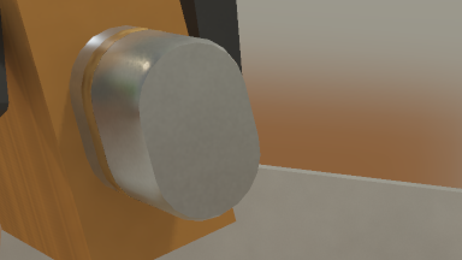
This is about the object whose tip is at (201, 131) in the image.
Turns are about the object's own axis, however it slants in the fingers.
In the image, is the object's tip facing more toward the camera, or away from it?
Toward
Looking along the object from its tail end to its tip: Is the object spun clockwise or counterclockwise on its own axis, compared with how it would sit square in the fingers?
Clockwise
